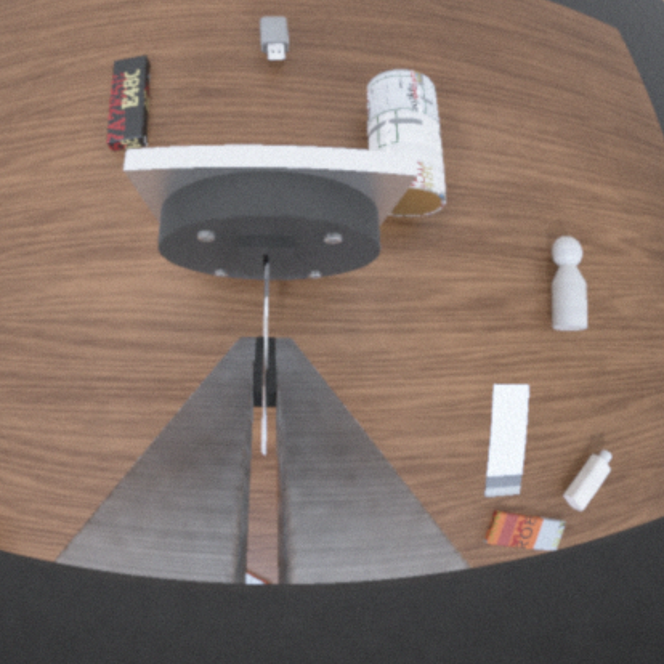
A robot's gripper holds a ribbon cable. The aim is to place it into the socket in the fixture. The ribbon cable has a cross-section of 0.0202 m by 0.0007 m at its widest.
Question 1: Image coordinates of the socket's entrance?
(266, 263)

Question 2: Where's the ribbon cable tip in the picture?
(266, 276)

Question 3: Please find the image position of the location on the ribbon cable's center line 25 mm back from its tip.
(265, 356)

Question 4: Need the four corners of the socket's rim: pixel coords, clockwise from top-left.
(264, 254), (268, 254), (268, 271), (264, 271)

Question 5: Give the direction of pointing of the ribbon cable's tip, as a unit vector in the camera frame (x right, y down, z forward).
[0.01, -0.97, 0.25]

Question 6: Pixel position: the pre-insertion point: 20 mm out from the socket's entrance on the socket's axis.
(265, 328)

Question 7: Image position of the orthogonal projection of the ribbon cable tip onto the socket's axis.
(265, 276)

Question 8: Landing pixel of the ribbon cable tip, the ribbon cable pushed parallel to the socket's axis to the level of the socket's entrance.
(266, 263)

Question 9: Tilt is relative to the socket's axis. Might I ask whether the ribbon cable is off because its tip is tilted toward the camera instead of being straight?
No

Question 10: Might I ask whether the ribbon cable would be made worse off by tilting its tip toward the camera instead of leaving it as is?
No

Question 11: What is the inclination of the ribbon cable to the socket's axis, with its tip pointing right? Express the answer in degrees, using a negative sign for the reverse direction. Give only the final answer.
-0.1

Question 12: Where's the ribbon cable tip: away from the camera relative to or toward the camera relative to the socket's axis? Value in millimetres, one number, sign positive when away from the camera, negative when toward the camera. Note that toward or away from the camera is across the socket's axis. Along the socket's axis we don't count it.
0.2

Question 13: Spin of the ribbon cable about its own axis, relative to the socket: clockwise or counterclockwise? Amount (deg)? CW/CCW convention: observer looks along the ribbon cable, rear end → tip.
Clockwise, 1.6 degrees
